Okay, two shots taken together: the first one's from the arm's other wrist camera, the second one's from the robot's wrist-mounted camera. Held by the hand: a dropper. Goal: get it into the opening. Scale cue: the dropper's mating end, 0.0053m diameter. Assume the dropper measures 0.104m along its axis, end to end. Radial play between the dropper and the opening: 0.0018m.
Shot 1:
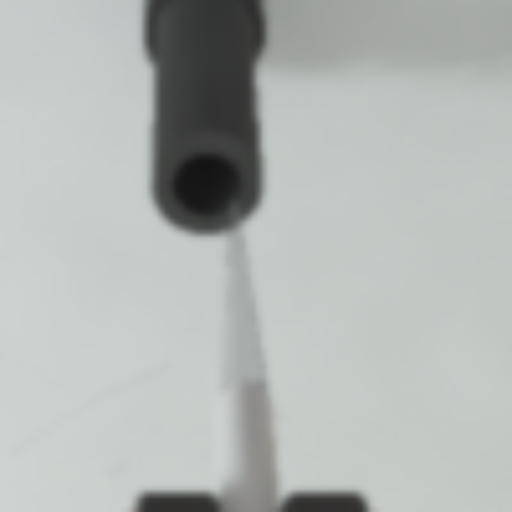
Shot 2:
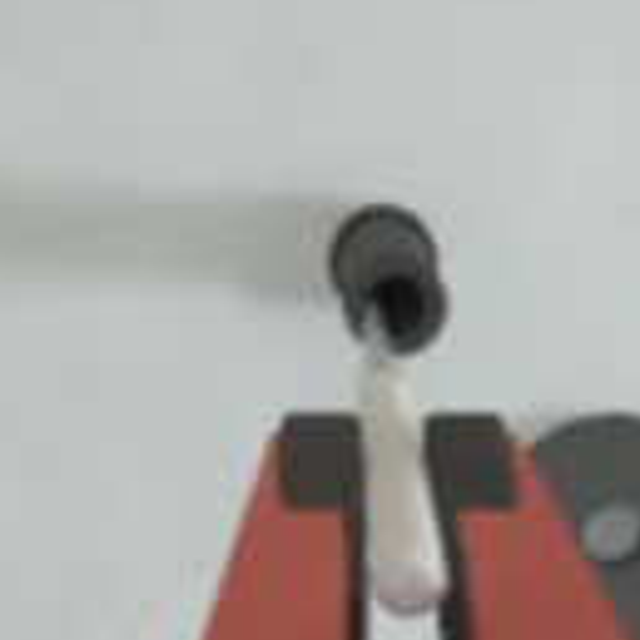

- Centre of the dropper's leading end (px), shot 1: (234, 203)
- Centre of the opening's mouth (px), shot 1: (207, 184)
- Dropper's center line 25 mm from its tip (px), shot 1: (239, 295)
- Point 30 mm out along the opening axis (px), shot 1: (209, 306)
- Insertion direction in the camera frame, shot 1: [0.03, -0.63, 0.78]
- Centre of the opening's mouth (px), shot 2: (395, 306)
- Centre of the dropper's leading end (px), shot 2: (371, 306)
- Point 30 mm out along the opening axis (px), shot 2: (405, 342)
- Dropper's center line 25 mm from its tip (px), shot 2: (377, 347)
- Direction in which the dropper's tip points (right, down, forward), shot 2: [0.03, -0.29, 0.96]
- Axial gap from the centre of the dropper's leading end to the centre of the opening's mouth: 4.1 mm
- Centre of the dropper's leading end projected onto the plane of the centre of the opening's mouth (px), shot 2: (370, 302)
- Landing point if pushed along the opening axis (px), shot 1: (234, 188)
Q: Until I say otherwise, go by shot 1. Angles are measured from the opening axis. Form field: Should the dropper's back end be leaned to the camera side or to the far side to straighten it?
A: The back end should be leaned 3° to the far side.
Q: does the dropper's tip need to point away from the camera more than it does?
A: no
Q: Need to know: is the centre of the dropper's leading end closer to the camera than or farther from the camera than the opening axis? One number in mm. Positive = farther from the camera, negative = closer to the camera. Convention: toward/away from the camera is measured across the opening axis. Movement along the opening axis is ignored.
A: +0.7
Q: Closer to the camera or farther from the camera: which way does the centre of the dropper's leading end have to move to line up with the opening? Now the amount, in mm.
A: 0.7 mm closer
